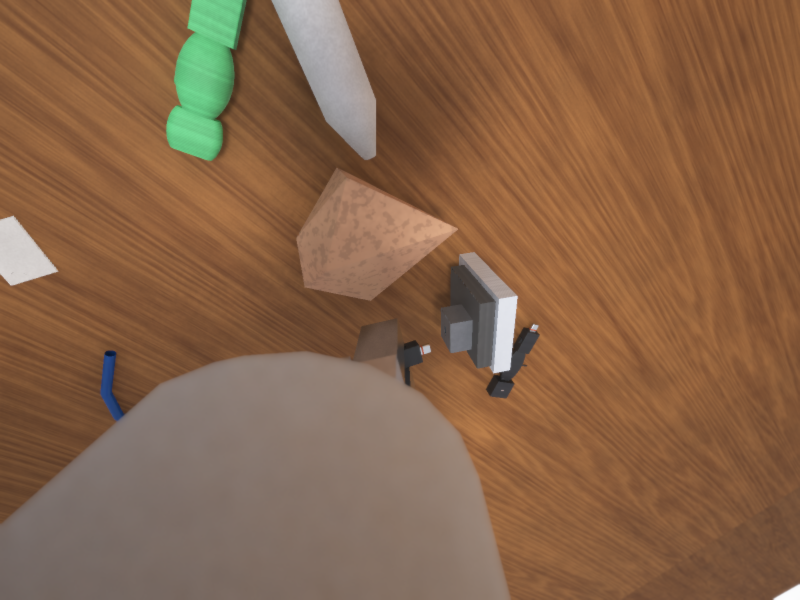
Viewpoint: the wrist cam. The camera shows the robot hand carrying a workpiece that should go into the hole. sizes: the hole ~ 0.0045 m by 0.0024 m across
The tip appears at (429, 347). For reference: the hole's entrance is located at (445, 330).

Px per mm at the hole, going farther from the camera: 0.5
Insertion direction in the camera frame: [0.97, -0.16, 0.15]
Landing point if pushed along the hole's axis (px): (452, 343)
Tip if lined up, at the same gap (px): (423, 334)
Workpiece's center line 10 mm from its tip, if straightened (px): (407, 351)
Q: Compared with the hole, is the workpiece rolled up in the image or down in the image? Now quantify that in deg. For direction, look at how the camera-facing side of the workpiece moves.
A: Hard to tell from this view: probably between 29° up and 20° down. I'd look again from closer, or from another side.
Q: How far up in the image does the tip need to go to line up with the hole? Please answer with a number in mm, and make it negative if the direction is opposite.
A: 6.2
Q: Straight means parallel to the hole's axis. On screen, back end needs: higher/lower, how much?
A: Higher, 8°
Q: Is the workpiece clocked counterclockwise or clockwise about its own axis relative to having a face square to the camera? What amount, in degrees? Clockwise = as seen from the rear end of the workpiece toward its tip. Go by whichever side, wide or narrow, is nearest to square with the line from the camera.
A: Unclear from this view: probably between 38° clockwise and 11° counterclockwise. A closer look or another angle would help.
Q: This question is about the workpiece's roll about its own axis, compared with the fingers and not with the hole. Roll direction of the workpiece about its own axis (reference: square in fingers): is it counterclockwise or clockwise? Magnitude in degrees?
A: Hard to tell from this view: somewhere between 44° clockwise and 6° counterclockwise. A closer look or another angle would help.
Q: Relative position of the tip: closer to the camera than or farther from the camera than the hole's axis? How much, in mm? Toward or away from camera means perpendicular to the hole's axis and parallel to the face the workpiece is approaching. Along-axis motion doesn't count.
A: Closer, 8.1 mm
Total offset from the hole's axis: 10.2 mm
